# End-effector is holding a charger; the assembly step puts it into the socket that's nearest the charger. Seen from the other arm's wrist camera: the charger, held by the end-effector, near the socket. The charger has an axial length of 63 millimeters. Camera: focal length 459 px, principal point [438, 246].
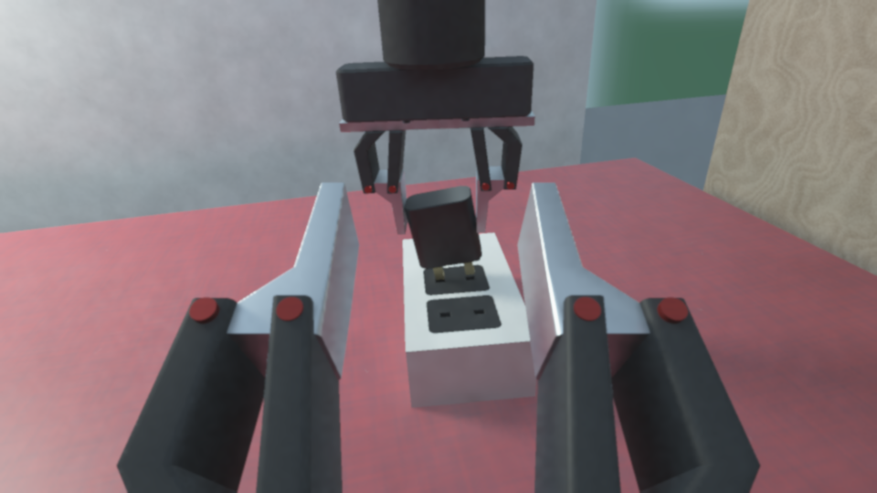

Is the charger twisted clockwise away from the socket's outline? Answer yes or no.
Yes
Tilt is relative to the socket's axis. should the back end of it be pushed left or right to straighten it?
right
